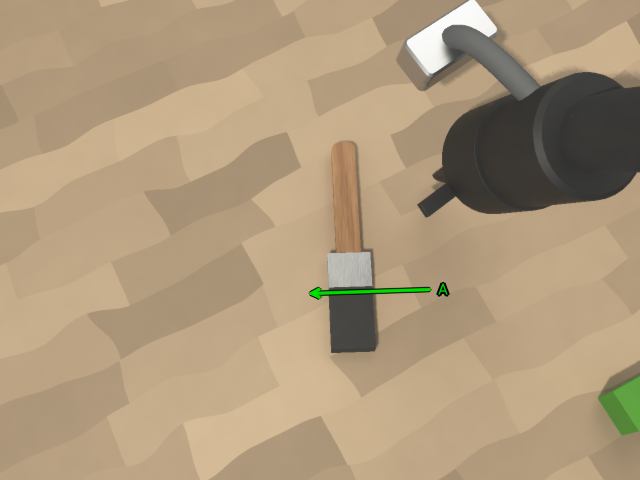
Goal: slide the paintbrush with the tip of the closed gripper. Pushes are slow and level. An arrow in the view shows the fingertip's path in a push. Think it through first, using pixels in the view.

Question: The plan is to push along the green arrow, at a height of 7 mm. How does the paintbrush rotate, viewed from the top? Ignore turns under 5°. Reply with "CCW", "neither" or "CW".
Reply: Center of mass: [348, 254]
Path: [429, 289] to [311, 293]
Looking along the push, its line passes 29 mm left of the center of mass.
Pushing on the left turns it clockwise.
Answer: CW
